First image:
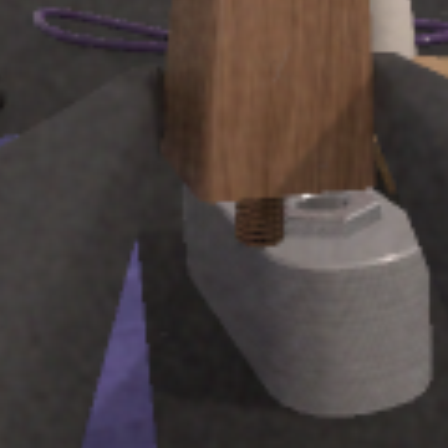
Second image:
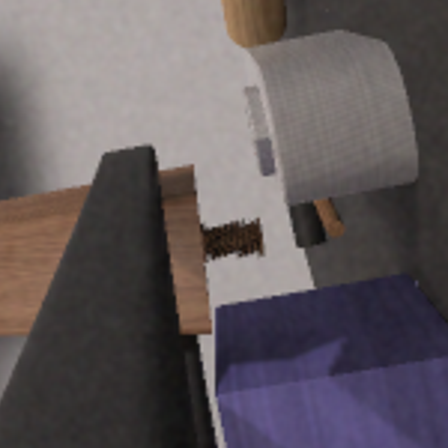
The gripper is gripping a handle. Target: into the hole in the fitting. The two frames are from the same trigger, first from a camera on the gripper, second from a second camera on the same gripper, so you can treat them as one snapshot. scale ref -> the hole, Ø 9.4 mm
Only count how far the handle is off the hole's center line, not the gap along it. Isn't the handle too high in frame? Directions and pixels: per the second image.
No
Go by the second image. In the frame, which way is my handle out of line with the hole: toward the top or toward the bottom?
bottom
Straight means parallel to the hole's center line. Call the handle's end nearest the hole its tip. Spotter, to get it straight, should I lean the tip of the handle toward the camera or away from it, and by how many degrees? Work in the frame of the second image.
Toward the camera, 3°
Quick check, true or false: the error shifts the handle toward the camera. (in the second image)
True
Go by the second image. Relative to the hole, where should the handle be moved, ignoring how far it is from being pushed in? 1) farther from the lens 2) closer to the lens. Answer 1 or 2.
1
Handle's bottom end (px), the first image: (259, 238)
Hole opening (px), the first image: (321, 199)
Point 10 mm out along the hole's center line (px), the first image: (319, 145)
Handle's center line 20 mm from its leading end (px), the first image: (263, 113)
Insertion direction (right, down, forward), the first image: [0.07, 0.97, 0.22]
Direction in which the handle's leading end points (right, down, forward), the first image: [-0.02, 0.97, 0.23]
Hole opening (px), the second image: (251, 131)
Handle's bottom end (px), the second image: (261, 236)
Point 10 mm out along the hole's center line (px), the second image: (206, 139)
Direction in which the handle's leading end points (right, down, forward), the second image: [0.99, -0.12, -0.04]
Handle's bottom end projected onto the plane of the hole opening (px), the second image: (274, 234)
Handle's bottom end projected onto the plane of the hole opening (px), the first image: (260, 253)
